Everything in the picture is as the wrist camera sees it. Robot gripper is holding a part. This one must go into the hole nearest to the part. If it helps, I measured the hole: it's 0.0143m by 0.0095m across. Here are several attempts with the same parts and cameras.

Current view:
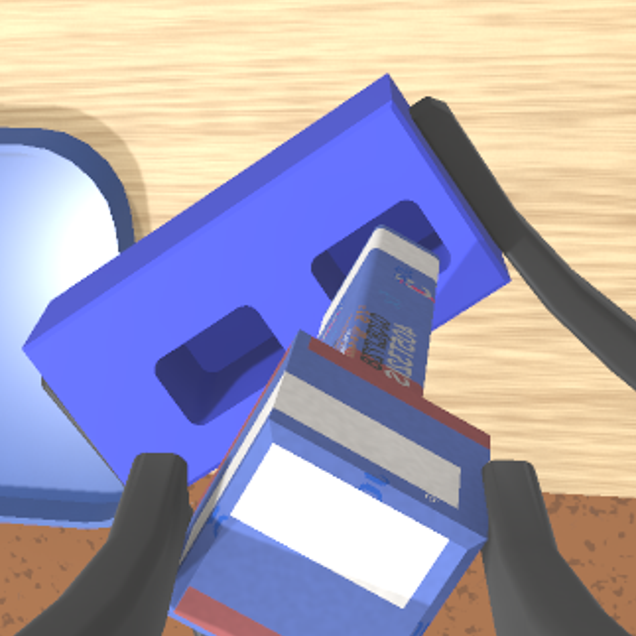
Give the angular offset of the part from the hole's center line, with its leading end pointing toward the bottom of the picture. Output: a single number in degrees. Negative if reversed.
-3
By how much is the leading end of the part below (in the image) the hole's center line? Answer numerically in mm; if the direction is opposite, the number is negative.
0

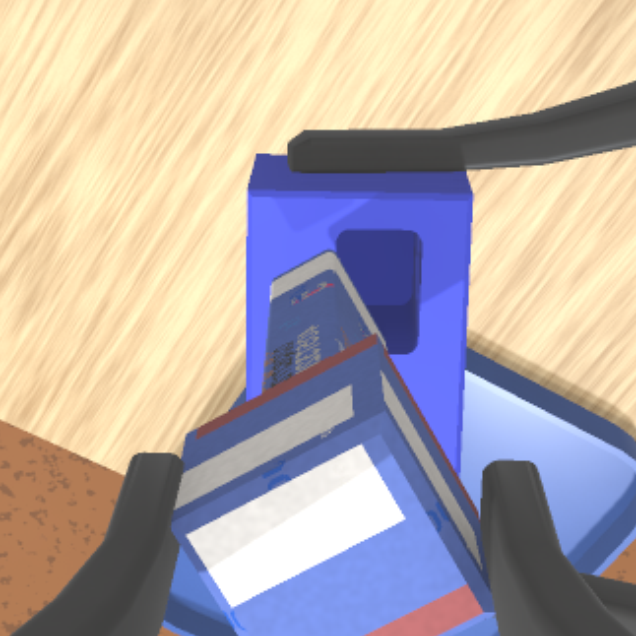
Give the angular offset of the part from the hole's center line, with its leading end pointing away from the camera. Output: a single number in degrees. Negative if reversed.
0
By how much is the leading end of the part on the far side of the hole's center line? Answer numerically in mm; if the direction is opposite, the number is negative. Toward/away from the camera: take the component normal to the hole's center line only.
0

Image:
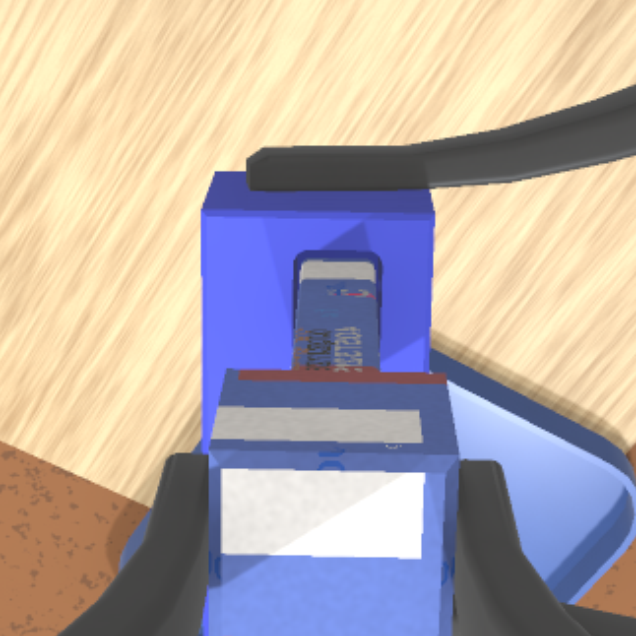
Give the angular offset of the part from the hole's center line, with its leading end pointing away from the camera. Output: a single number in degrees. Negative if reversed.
0
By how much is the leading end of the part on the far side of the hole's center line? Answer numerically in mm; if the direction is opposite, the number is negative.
0

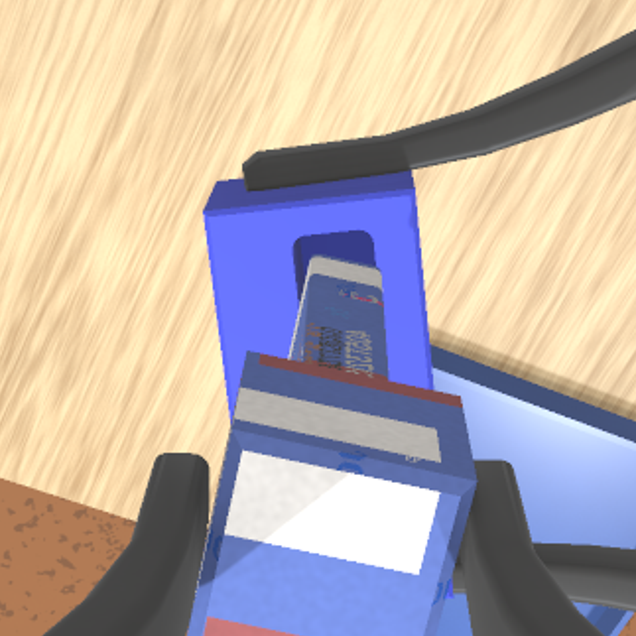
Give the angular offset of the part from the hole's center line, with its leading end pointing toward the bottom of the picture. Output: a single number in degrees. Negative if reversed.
-2
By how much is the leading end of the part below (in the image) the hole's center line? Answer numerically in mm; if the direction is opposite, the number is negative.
-2

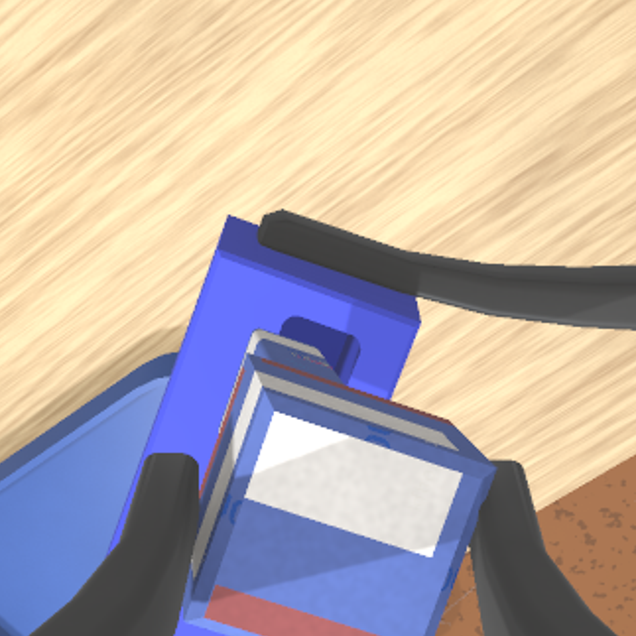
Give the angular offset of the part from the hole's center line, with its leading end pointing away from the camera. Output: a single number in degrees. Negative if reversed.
7
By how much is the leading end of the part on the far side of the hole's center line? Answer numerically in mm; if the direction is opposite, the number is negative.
-2

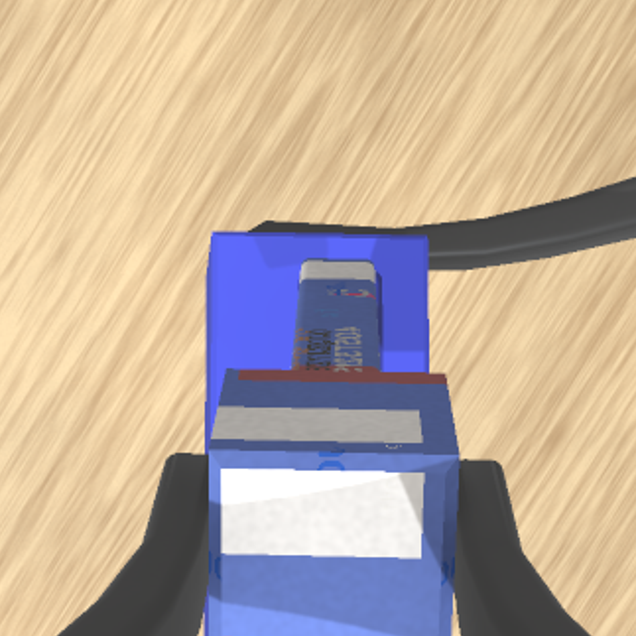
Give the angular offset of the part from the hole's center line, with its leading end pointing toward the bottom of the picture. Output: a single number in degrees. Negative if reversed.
-28
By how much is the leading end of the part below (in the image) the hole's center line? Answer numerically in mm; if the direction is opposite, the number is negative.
1

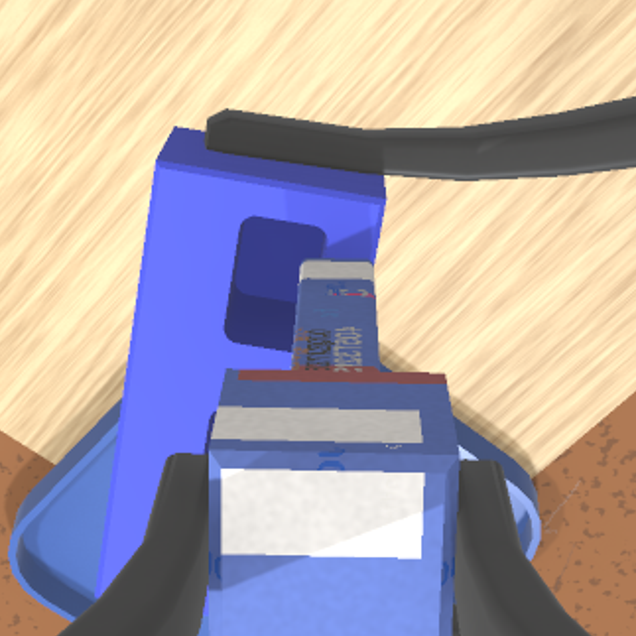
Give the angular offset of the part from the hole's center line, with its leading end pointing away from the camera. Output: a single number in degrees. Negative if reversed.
0
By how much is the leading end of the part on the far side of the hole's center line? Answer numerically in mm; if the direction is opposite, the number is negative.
2

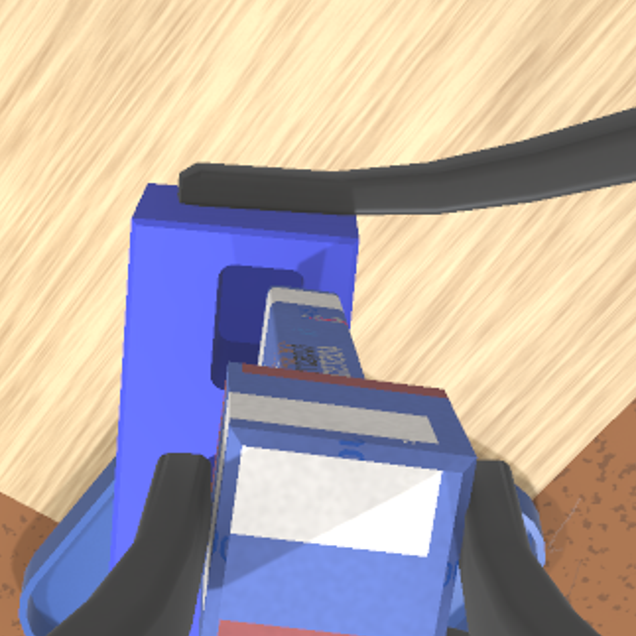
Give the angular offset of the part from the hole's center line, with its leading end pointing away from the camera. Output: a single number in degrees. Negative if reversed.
2
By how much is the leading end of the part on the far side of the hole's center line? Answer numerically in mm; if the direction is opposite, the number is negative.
0
